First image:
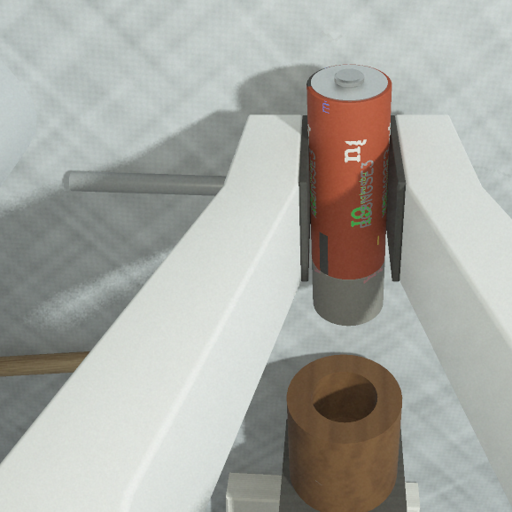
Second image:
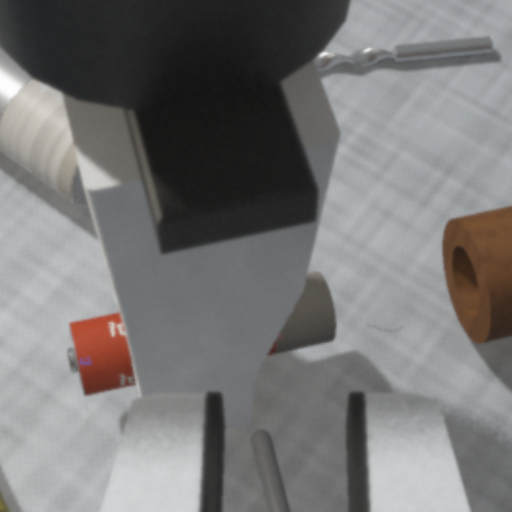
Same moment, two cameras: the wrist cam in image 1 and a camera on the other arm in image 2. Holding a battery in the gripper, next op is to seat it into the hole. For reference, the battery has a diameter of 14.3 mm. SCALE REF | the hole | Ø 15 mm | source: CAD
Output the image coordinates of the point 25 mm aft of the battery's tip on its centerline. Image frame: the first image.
(348,202)
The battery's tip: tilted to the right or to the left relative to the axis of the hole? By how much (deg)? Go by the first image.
1° right
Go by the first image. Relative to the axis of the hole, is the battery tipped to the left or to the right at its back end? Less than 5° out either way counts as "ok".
ok
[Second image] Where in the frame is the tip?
(326,306)
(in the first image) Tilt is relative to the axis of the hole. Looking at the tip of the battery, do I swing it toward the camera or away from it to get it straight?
Toward
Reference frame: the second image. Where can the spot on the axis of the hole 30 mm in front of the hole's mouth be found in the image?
(324,313)
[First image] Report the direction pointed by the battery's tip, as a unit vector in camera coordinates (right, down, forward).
[0.01, 0.82, 0.57]
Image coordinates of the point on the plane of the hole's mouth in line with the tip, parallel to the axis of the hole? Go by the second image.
(466,274)
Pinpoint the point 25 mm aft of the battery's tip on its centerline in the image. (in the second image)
(203,332)
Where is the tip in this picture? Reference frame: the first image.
(348,302)
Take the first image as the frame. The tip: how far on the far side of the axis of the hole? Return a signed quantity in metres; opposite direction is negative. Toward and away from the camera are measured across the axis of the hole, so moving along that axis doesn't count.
-0.0021
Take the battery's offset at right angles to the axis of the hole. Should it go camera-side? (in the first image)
No.
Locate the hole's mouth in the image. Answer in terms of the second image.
(465,281)
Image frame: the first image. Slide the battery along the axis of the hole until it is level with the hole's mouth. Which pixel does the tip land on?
(346,403)
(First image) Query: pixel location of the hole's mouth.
(344,396)
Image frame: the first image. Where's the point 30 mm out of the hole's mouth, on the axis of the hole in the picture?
(346,293)
